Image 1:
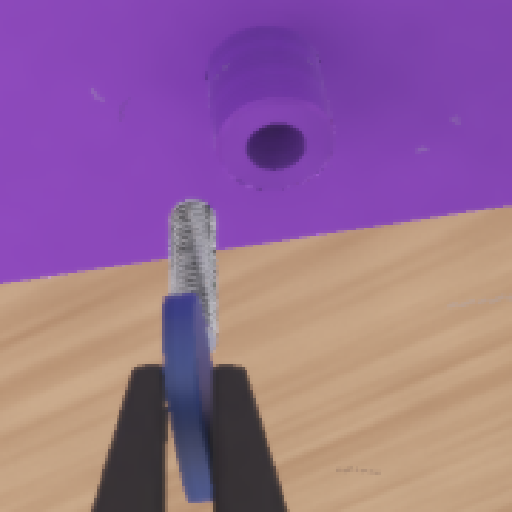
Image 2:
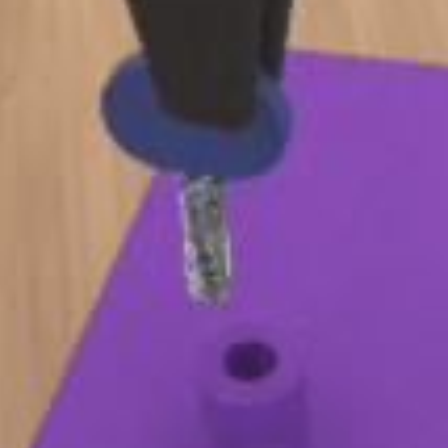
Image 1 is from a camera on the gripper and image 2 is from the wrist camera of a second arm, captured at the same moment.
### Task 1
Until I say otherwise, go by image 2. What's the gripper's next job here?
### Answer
Tilt the held object's tail end 2° to the left and 4° toward the viewer, pivoting on its tip. Move the held object 2.8 mm to the right and 9.4 mm toward the viewer. Then push it straight in.
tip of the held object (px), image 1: [192, 215]
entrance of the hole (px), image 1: [276, 146]
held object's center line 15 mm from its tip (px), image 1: [193, 348]
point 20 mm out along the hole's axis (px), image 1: [308, 325]
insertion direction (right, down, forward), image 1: [-0.06, -0.52, 0.85]
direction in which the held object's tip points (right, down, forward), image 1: [0.01, -0.52, 0.86]
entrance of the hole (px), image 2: [249, 360]
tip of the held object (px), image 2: [210, 289]
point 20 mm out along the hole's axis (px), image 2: [229, 195]
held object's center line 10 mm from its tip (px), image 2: [203, 205]
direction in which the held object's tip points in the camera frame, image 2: [-0.03, 0.77, 0.63]
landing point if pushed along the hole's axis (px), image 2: [210, 291]
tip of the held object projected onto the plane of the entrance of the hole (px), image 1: [192, 213]

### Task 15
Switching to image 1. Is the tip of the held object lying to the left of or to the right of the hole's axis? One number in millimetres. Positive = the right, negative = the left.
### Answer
-7.8

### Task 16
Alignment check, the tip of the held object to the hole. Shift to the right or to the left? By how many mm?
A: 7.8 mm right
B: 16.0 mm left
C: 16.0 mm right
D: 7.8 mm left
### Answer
A

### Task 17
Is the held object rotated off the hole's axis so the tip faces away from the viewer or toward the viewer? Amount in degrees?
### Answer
1° away
